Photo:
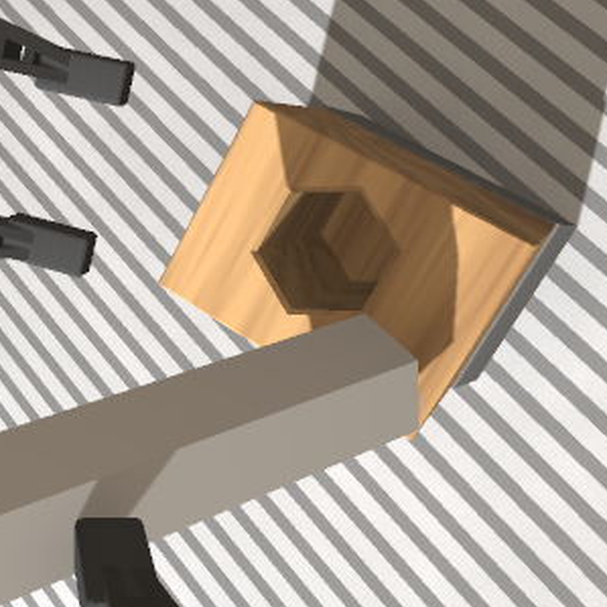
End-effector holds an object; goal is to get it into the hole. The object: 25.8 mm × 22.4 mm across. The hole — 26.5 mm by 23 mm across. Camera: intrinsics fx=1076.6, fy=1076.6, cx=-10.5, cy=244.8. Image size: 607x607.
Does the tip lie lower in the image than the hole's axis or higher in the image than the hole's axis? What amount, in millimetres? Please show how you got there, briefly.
Tip at (370, 378), hole at (323, 251)
Gap along the axis ≈ 5.6 mm
Pushed straight in, it lands at (377, 373)
Its miss has a component of 117.8 px down in the image
Scale that way ≈ 5.18 px/mm
Offset = 117.8 / 5.18 = 22.7 mm
Answer: Lower, 22.7 mm

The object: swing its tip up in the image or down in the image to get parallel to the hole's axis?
Down

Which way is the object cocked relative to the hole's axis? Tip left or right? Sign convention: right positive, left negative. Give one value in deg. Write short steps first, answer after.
Tip at (370, 378)
50 mm back along its center line: (164, 455)
If it were straight, that would be at (301, 442)
The difference has a component of 149.6 px left
At about 6.4 px/mm, that's 149.6 / 6.4 = 23.4 mm
Its tail end leans asin(23.4 / 50) = 28° that way, so its tip points right
Answer: 28
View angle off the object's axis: 43°
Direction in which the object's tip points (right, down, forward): [0.85, -0.19, 0.50]
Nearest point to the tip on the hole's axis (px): (316, 254)
